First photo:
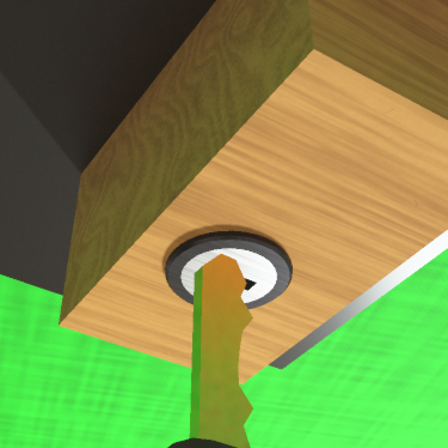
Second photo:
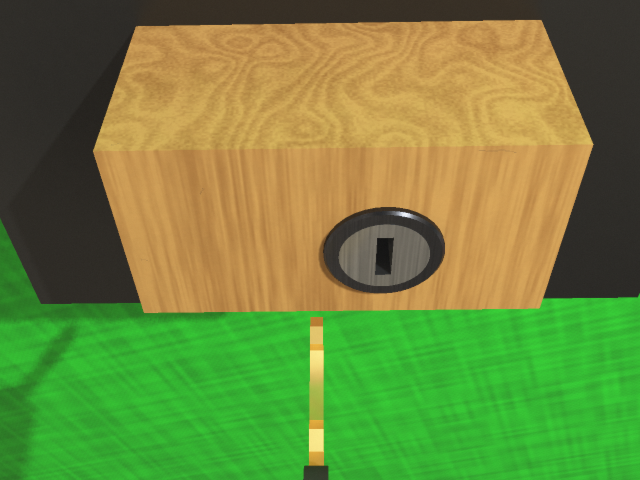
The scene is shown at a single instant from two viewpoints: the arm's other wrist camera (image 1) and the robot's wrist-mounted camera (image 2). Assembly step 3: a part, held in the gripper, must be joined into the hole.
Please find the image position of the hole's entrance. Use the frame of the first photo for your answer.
[228, 277]
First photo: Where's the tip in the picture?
[224, 260]
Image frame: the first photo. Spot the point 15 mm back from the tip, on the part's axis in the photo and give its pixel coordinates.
[224, 366]
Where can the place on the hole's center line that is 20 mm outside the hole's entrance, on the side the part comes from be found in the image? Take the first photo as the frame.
[229, 408]
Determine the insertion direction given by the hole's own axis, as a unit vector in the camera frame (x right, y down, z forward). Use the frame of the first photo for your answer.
[0.00, -0.73, 0.69]
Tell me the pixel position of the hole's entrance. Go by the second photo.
[384, 256]
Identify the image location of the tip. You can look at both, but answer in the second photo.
[316, 321]
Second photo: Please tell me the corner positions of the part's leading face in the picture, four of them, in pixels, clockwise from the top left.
[310, 316], [323, 316], [323, 326], [310, 326]
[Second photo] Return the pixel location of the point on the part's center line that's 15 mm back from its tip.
[316, 409]
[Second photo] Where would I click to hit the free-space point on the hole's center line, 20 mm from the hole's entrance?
[393, 370]
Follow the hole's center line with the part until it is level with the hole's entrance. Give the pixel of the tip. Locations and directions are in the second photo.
[316, 289]
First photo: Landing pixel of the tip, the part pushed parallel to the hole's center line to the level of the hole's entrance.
[224, 221]
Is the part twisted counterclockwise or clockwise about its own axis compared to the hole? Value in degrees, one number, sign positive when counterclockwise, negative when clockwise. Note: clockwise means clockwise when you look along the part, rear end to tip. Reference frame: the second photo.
-1
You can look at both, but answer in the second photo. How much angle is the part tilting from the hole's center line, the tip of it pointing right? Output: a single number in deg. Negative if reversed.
0
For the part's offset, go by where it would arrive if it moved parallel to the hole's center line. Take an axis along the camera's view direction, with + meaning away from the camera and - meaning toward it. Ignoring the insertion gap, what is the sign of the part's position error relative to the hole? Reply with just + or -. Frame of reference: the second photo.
+
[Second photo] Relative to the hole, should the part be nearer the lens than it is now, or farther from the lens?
Nearer
